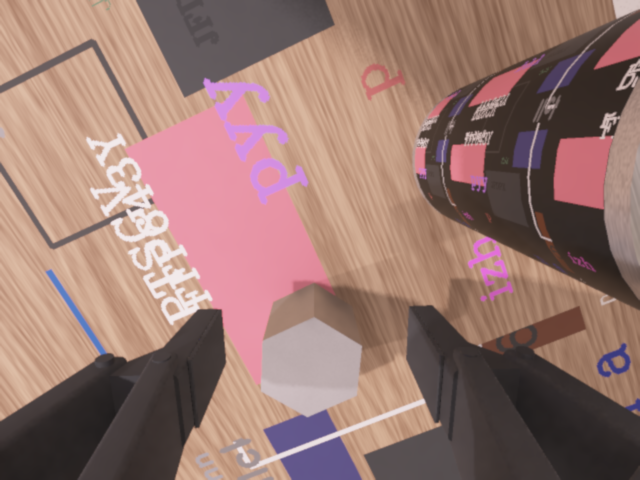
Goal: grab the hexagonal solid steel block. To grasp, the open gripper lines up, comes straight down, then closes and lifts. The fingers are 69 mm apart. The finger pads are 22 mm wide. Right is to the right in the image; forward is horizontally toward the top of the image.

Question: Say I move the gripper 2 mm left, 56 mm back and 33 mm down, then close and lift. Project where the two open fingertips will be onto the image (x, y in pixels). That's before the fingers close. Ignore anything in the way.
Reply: [242, 405] and [379, 402]

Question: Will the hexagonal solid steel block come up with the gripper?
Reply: No.

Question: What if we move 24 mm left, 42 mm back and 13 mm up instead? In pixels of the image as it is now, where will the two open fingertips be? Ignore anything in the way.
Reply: [157, 458] and [344, 454]

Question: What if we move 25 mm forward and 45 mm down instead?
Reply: [243, 241] and [386, 239]

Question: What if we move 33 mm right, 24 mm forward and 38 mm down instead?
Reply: [312, 246] and [459, 244]

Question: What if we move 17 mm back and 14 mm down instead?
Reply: [234, 356] and [396, 353]
